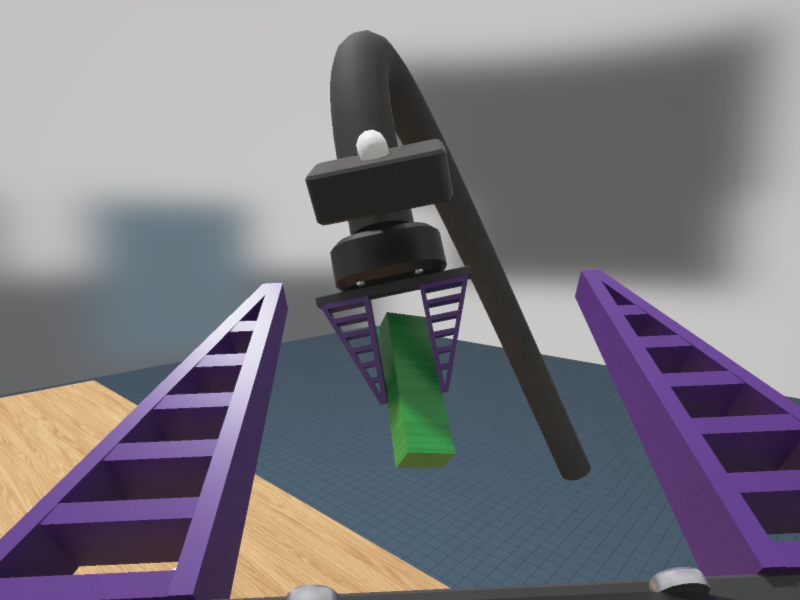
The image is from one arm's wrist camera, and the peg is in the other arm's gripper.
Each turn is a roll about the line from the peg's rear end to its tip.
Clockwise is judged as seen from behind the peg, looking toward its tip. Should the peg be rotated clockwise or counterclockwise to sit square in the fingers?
clockwise
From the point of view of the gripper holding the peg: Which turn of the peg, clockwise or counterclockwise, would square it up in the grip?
clockwise
